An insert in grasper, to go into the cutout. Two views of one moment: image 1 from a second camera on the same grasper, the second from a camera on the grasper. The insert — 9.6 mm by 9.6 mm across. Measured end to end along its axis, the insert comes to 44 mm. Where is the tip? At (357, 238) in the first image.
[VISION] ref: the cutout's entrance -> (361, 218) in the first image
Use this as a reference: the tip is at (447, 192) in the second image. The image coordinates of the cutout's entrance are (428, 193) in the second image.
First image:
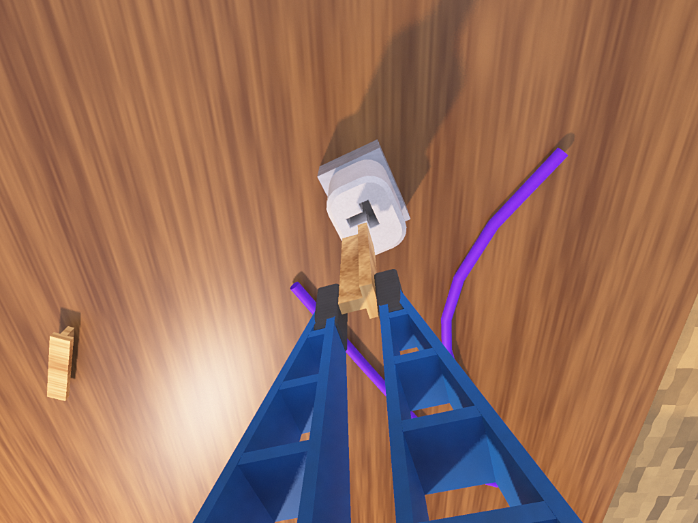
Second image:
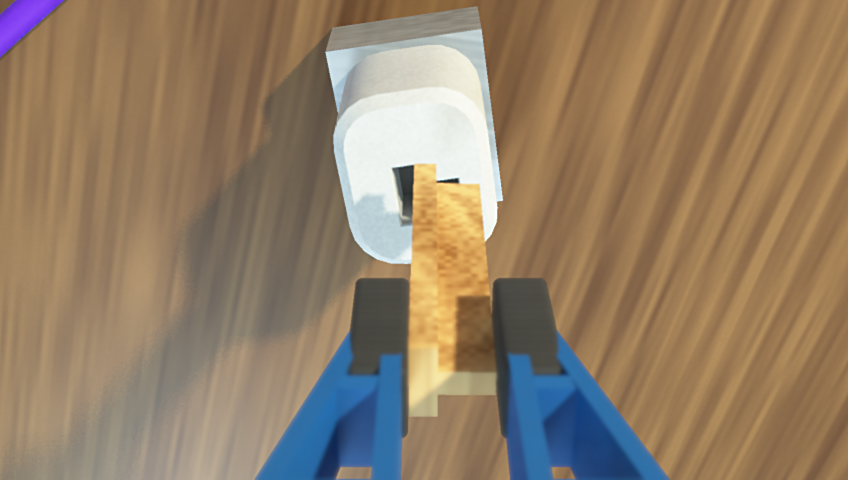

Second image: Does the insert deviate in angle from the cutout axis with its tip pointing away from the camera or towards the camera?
Towards

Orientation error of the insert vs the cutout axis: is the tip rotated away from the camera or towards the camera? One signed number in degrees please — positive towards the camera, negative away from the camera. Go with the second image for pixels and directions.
+3

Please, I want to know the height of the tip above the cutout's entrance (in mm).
7.8 mm

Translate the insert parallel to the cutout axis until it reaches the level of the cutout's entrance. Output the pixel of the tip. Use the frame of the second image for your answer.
(446, 171)

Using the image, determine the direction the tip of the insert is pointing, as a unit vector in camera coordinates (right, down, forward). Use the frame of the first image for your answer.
[0.01, -0.42, 0.91]

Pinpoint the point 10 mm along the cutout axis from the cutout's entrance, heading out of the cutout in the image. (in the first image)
(361, 229)

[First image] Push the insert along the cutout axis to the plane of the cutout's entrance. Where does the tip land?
(356, 229)

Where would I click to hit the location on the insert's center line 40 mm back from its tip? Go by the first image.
(358, 297)

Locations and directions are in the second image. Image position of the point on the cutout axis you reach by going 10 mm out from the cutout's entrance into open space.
(428, 222)

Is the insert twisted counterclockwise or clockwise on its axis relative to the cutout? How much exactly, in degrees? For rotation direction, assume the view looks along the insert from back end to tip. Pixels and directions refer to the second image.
Clockwise, 9°

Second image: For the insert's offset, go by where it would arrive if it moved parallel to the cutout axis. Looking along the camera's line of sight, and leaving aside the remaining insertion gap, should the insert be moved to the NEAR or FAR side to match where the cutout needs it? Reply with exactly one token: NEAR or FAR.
FAR

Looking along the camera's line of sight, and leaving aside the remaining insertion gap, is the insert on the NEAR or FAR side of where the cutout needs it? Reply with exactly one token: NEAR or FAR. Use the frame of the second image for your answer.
NEAR

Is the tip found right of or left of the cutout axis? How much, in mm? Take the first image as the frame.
Left, 1.8 mm

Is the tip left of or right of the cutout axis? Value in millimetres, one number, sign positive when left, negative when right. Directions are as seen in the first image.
+1.8
